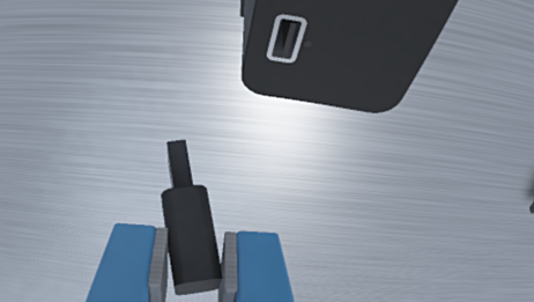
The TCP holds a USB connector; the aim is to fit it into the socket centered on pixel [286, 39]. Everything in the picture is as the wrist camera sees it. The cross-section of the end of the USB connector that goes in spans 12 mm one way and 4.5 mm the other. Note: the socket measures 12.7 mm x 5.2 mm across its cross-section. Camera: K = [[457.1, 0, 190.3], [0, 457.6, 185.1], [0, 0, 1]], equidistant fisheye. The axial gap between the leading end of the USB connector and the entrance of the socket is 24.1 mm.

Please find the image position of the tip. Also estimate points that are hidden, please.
(176, 151)
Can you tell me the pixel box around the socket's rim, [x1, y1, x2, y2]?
[271, 17, 302, 59]
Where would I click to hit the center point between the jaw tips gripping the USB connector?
(194, 257)
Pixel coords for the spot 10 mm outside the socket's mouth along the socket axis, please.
(287, 67)
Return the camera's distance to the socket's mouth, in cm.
11.4 cm
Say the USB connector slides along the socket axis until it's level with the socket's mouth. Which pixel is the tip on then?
(187, 80)
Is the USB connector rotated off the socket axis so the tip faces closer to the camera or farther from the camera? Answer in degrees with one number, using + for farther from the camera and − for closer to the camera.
-8
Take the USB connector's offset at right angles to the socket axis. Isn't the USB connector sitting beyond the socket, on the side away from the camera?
Yes
